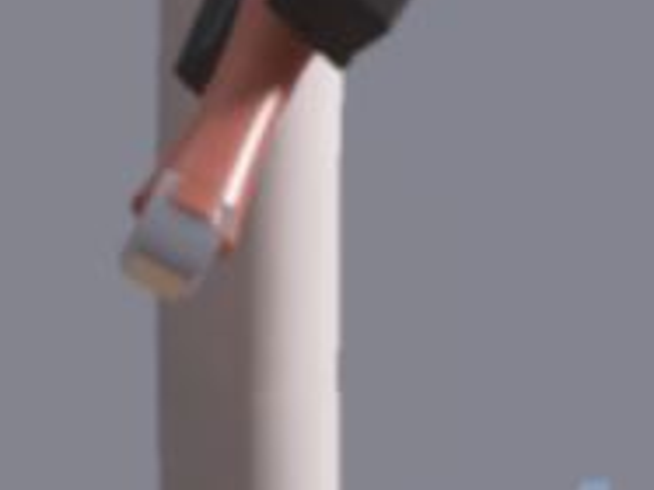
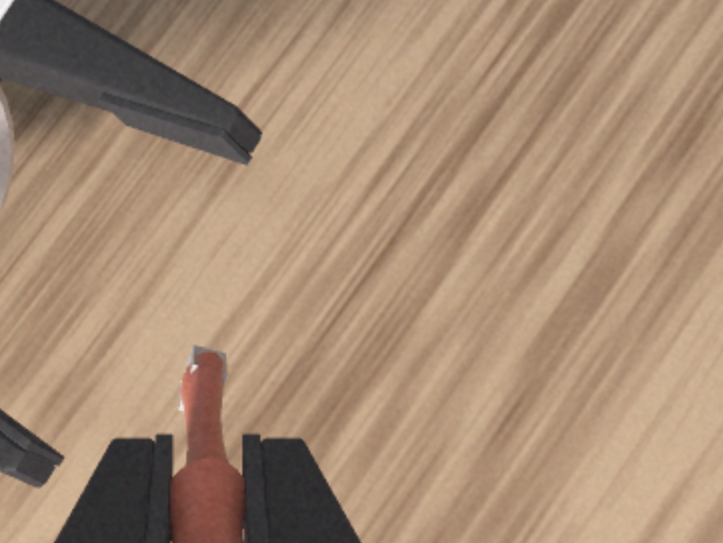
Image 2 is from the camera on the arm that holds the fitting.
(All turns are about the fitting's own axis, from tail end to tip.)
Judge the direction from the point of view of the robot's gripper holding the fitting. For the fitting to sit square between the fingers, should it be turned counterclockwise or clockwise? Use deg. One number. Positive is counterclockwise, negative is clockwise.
+16
